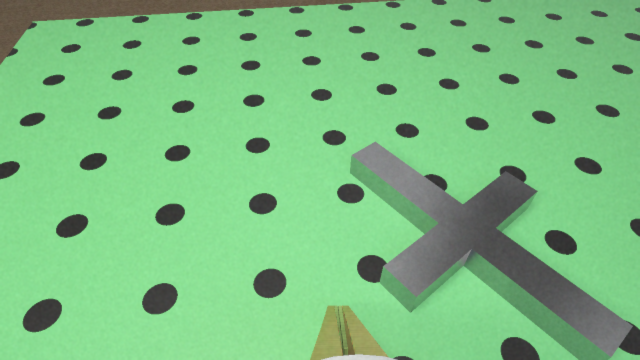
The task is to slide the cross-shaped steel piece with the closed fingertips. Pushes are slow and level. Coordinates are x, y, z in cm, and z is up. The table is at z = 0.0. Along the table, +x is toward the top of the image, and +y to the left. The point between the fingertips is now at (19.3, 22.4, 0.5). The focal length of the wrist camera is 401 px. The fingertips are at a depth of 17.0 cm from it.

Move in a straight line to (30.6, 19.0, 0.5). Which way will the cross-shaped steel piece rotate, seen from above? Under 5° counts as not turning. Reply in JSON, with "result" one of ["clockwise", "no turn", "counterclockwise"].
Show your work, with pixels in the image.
The push goes from (337, 318) to (387, 145).
In the image, it goes mostly up.
The center of mass is at (463, 234).
The push's line passes left of the center of mass.
Pushing up, left of the center of mass, turns it clockwise.
Answer: {"result": "clockwise"}

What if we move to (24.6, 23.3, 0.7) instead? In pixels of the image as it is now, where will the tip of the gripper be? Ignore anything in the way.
(318, 217)

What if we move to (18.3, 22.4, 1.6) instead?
(339, 330)
